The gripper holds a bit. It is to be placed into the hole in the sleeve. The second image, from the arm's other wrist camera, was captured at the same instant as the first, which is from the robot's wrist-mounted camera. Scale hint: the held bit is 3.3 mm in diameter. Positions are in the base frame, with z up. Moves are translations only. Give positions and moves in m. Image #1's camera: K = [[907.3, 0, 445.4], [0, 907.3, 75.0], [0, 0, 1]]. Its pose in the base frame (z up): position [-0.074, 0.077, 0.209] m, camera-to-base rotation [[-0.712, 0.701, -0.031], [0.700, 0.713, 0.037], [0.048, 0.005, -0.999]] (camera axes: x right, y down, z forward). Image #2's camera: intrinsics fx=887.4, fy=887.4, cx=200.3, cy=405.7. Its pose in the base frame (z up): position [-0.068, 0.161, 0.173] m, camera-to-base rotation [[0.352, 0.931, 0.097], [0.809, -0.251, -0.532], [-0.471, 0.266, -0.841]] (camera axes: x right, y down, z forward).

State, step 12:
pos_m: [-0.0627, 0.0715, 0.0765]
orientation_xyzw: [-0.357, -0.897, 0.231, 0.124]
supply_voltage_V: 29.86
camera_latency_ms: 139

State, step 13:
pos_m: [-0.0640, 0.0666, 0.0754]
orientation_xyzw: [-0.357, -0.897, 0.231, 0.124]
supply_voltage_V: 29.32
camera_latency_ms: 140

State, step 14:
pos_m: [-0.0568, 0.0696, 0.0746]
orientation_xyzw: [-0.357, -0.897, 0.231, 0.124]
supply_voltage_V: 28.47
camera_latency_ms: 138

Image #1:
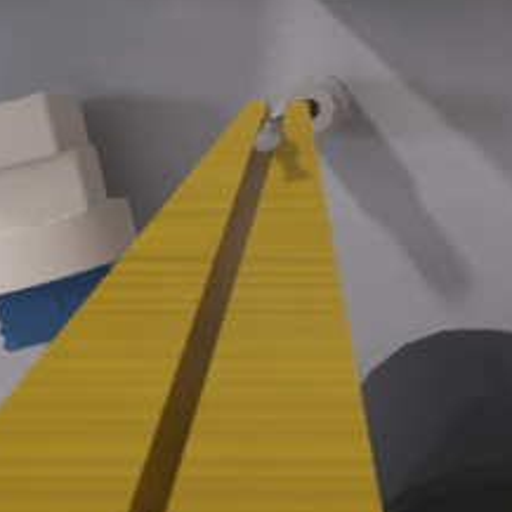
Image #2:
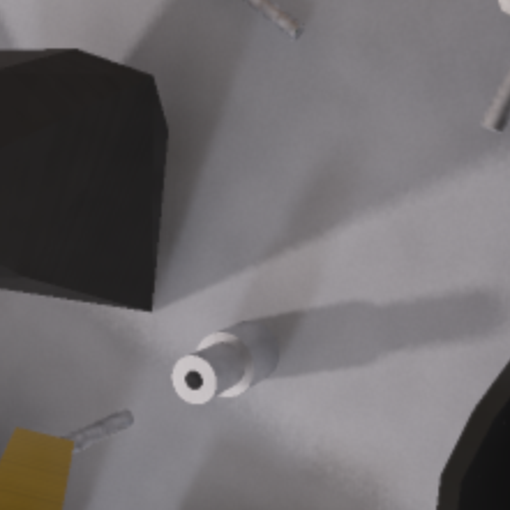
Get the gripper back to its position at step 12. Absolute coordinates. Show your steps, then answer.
Now at [-0.0568, 0.0696, 0.0746]
Move by [-0.0059, 0.0019, 0.0019]
x: -0.0568 - 0.0059 = -0.0627
y: 0.0696 + 0.0019 = 0.0715
z: 0.0746 + 0.0019 = 0.0765
Final answer: [-0.0627, 0.0715, 0.0765]

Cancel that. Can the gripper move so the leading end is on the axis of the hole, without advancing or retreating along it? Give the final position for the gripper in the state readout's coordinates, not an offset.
[-0.0576, 0.0711, 0.0746]
